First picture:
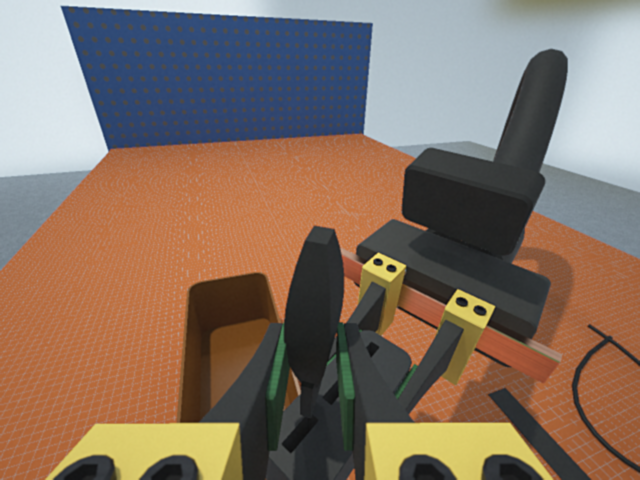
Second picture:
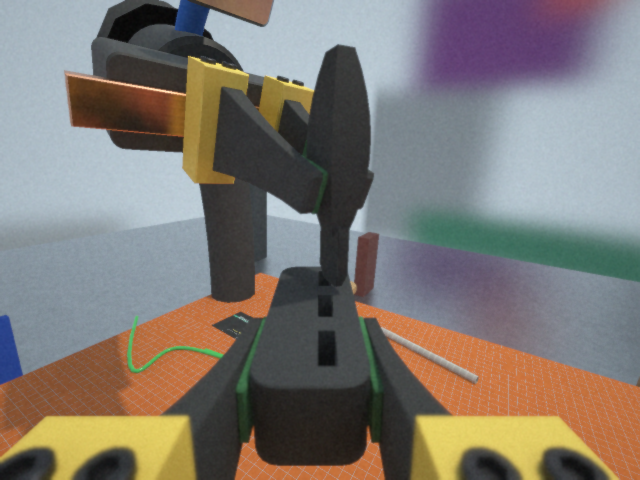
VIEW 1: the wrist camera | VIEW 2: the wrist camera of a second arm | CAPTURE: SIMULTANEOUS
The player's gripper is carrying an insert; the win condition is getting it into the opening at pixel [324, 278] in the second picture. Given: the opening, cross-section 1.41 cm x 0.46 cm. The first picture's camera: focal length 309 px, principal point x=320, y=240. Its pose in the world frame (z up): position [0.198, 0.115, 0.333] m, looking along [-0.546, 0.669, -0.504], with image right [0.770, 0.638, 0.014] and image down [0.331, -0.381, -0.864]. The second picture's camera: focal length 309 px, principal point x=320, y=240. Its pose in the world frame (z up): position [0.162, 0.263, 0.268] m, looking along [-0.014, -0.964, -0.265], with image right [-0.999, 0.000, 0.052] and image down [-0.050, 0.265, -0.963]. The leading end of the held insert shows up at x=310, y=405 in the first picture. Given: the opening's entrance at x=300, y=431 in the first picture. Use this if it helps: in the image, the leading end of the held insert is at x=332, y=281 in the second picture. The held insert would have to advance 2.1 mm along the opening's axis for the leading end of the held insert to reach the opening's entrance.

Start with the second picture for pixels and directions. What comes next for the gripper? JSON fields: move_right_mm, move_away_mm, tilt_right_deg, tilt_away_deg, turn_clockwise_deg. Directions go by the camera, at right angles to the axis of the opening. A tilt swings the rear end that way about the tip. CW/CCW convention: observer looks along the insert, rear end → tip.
{"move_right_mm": -2.9, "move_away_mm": 8.0, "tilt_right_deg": -1, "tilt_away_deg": 0, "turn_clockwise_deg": 24}
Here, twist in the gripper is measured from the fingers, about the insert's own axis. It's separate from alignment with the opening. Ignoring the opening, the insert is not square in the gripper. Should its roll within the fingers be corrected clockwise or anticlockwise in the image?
Anticlockwise
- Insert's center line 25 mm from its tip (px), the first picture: x=313, y=359
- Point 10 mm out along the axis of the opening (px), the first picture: x=301, y=415
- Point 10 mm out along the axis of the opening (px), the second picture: x=324, y=252
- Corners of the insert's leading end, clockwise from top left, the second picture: x=323, y=277, x=330, y=276, x=342, y=285, x=335, y=287
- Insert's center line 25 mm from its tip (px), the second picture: x=334, y=209
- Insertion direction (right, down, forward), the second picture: [0.00, 0.96, 0.27]
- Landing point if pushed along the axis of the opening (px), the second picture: x=332, y=287
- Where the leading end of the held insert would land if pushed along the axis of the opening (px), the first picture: x=310, y=408
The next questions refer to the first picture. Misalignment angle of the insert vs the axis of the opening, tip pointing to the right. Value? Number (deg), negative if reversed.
1
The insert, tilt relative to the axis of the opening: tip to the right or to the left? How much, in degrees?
1 degree right
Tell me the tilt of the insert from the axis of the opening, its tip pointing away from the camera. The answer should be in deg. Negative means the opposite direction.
-1
